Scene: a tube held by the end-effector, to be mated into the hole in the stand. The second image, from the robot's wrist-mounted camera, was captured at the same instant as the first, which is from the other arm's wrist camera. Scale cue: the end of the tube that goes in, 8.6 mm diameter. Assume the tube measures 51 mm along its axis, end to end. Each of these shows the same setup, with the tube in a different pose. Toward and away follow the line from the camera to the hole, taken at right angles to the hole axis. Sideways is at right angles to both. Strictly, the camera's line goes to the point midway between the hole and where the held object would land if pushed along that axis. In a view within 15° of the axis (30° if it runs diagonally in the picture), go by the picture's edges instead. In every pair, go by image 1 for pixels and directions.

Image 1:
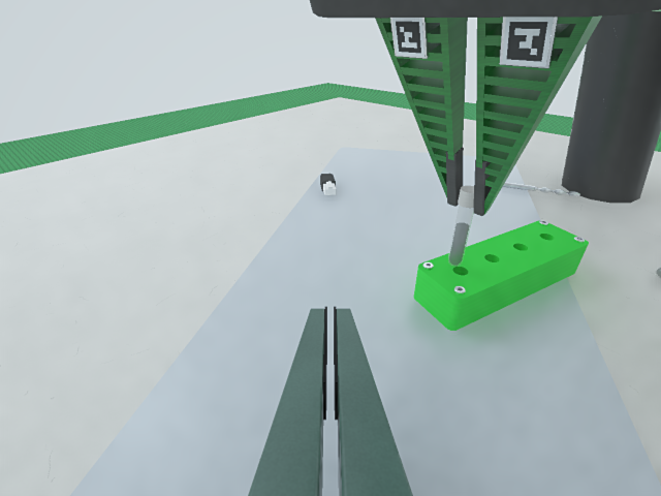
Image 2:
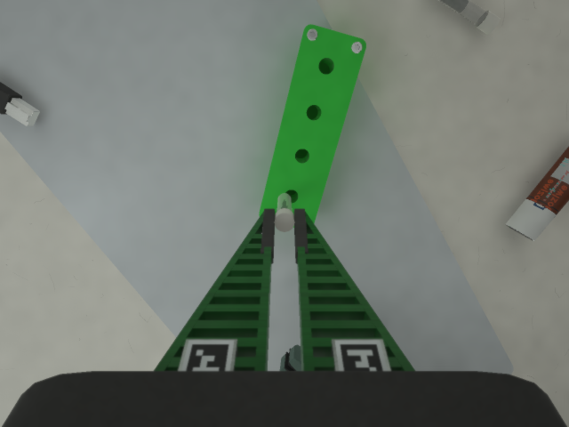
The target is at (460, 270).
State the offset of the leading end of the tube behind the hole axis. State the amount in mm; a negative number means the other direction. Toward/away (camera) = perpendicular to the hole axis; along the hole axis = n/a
1.3

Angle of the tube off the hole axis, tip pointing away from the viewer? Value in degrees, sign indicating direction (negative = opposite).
0

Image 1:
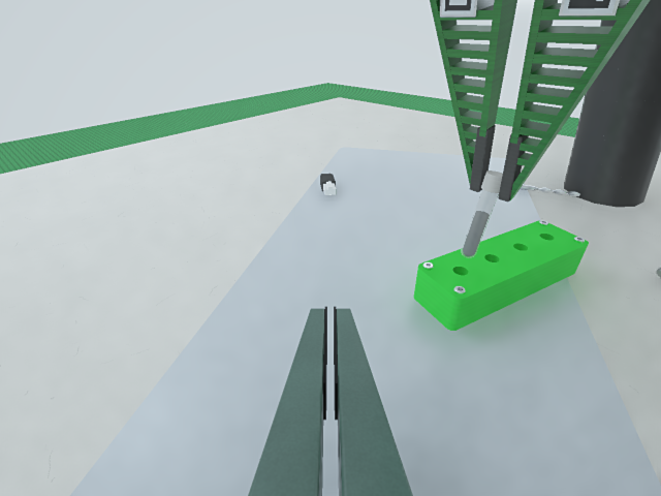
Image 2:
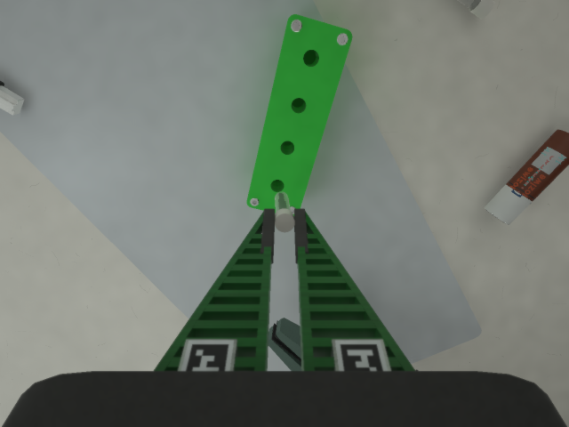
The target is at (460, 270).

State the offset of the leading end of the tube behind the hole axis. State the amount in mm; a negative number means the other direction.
-3.2

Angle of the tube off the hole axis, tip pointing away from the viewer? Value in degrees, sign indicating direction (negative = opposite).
-6

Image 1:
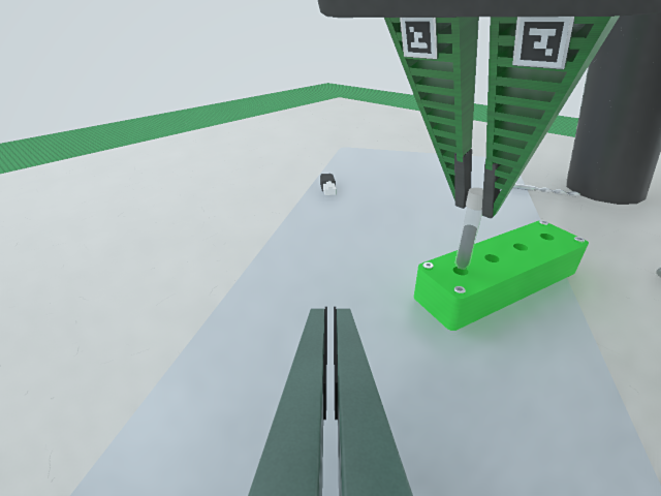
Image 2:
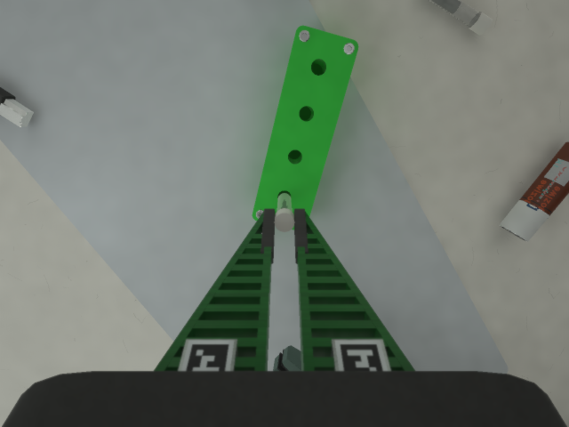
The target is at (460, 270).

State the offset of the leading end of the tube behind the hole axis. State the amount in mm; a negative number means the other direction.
0.0

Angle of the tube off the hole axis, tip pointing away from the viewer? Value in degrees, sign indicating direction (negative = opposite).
0

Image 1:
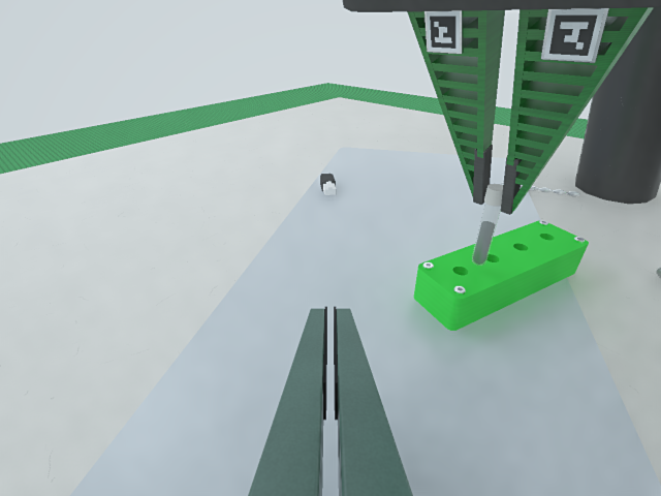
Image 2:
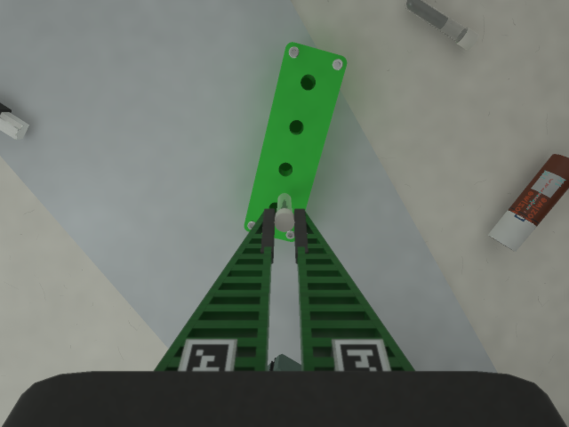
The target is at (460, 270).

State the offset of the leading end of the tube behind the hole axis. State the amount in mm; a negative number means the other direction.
5.4

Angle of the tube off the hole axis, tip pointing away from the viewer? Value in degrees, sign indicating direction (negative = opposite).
0
